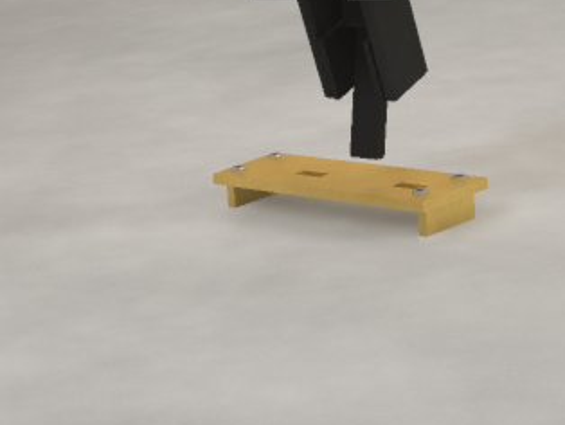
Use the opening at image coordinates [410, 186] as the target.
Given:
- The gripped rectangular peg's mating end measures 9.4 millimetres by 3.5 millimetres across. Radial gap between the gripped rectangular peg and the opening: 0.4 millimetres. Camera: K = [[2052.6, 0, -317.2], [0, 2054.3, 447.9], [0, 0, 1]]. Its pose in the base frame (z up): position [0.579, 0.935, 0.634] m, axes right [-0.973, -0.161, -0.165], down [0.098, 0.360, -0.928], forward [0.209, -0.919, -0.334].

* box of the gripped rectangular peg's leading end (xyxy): [352, 156, 381, 159]
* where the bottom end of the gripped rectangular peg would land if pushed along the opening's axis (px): [368, 180]
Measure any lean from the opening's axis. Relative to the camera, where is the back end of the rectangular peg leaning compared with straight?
Away from the camera
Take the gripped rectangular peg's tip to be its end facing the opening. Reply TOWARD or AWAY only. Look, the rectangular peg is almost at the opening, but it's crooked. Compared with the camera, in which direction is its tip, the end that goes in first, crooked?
TOWARD
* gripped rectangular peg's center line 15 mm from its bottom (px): [369, 106]
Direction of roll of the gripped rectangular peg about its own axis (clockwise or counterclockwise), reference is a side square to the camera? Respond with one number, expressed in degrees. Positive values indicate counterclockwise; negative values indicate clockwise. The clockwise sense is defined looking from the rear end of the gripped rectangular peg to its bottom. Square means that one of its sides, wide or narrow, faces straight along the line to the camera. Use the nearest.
-36
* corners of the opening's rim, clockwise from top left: [390, 186], [400, 182], [429, 186], [419, 189]
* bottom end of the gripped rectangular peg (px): [366, 158]
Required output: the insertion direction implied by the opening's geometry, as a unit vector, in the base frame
[0.00, 0.00, -1.00]
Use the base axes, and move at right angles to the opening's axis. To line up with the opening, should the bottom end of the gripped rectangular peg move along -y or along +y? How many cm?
1.2 cm +y
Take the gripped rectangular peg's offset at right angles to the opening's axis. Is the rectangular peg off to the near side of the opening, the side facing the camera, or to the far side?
far
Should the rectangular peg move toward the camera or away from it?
toward
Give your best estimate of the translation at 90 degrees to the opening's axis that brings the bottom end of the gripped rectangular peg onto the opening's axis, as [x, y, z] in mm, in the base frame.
[-9.9, 11.8, 0.0]
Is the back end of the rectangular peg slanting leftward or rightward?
It slants rightward.
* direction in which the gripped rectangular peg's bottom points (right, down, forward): [0.04, 0.96, 0.28]
